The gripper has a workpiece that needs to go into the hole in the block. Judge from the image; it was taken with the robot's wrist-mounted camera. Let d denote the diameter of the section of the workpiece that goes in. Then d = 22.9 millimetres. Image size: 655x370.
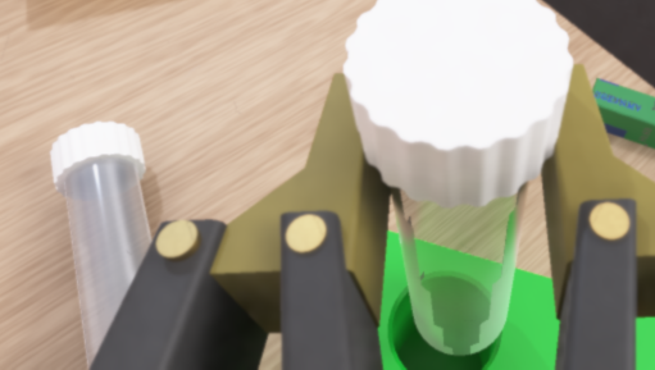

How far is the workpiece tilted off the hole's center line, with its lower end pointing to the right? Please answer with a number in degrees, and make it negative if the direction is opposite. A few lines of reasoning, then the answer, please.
Lower end at [460, 306]
50 mm back along its center line: [460, 213]
If it were straight, that would be at [479, 213]
The difference has a component of 19.5 px to the left
At about 5.51 px/mm, that's 19.5 / 5.51 = 3.5 mm
Its rear end leans asin(3.5 / 50) = 4° that way, so its lower end points to the right
So: +4
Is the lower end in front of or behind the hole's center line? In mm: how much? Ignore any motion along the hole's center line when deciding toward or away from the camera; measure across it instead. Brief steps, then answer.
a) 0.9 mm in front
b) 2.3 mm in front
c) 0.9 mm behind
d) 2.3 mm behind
Lower end at [460, 306], hole at [445, 326]
Gap along the axis ≈ 10.2 mm
Pushed straight in, it lands at [457, 319]
Its miss has a component of 9.2 px away from the viewer
Scale that way ≈ 4.07 px/mm
Offset = 9.2 / 4.07 = 2.3 mm
So: d
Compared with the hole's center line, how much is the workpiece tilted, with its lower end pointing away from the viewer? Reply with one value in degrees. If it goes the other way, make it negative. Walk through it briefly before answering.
If it were straight, the workpiece would be seen about 19° from end-on
It's seen about 18° from end-on
Its rear end leans 19 - 18 = 1° toward the viewer, so its lower end points away from the viewer
So: +1
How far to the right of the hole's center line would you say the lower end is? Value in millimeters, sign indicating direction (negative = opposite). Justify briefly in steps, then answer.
Lower end at [460, 306], hole at [445, 326]
Gap along the axis ≈ 10.2 mm
Pushed straight in, it lands at [457, 319]
Its miss has a component of 11.0 px to the right
Scale that way ≈ 3.94 px/mm
Offset = 11.0 / 3.94 = 2.8 mm
So: +2.8
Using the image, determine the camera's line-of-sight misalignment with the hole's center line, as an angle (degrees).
17°
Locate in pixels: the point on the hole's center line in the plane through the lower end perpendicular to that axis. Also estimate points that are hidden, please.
[447, 313]
